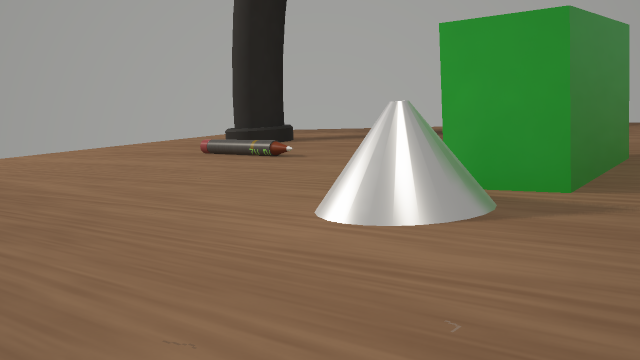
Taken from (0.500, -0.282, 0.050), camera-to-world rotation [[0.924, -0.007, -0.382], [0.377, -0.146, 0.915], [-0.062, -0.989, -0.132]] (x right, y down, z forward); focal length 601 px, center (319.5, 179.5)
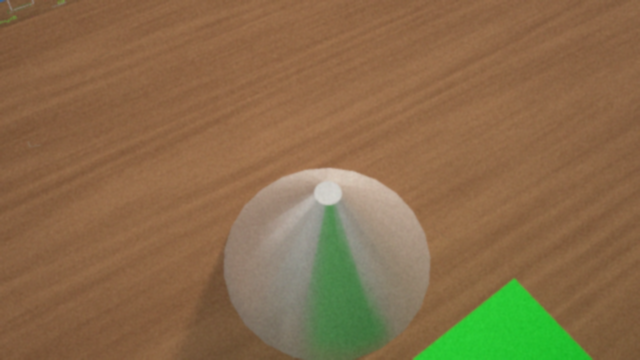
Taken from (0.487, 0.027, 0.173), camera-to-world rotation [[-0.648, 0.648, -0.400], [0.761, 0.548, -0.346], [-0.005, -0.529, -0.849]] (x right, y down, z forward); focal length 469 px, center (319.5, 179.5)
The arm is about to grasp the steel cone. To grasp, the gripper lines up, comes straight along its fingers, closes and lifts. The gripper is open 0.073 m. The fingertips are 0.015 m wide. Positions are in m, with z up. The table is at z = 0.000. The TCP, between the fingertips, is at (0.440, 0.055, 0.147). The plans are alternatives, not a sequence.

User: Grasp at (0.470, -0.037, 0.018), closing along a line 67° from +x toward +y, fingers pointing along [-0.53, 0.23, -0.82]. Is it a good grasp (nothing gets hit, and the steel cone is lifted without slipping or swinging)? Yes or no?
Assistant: No

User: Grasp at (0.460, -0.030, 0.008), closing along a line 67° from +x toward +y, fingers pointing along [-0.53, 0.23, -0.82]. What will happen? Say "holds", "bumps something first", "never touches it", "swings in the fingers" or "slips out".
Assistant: slips out
